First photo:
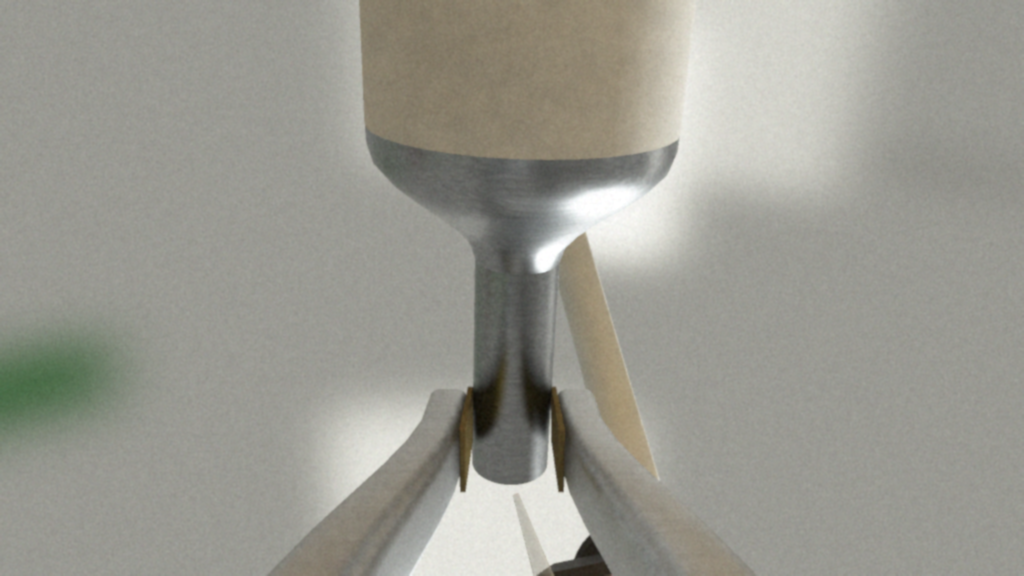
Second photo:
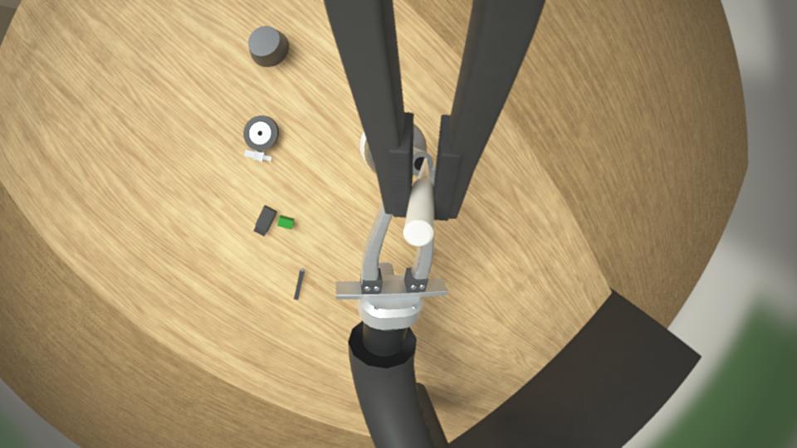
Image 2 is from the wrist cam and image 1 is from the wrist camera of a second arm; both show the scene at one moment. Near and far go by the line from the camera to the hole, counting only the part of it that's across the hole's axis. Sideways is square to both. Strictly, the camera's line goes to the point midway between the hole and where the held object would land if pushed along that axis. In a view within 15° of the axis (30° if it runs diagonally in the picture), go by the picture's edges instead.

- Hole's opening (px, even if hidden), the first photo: (509, 461)
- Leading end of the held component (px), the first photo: (515, 494)
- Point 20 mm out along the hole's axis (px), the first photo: (506, 535)
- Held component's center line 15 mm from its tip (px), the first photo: (534, 550)
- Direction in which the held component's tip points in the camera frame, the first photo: [-0.30, -0.93, -0.23]
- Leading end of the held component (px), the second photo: (425, 159)
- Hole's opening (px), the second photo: (421, 164)
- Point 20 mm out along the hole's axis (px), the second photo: (431, 170)
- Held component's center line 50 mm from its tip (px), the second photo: (422, 191)
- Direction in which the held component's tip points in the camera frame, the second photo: [0.11, -0.48, 0.87]
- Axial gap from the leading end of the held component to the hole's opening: 13 mm
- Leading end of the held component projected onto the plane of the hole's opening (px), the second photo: (419, 156)
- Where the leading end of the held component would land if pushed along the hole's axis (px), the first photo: (517, 447)
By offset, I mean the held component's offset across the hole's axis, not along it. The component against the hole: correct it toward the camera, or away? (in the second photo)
away
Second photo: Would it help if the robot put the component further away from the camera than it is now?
Yes
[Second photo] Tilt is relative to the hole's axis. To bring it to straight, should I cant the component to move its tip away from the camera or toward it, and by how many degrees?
Tip toward the camera, 14°
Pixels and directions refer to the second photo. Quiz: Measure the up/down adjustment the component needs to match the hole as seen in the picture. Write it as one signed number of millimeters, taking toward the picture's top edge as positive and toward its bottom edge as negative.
-4 mm
